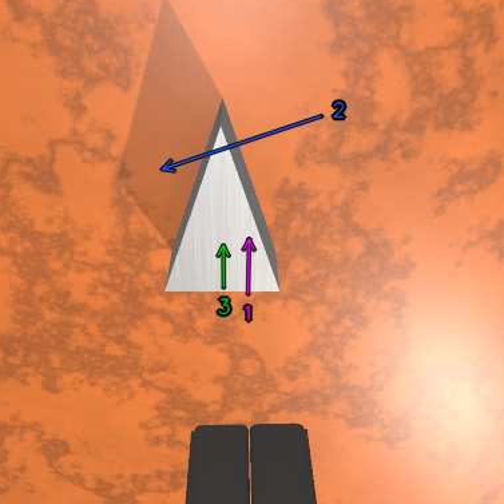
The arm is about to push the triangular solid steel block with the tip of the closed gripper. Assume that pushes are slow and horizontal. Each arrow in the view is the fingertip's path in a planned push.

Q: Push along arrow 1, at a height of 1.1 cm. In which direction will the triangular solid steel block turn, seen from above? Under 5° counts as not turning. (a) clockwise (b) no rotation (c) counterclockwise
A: c
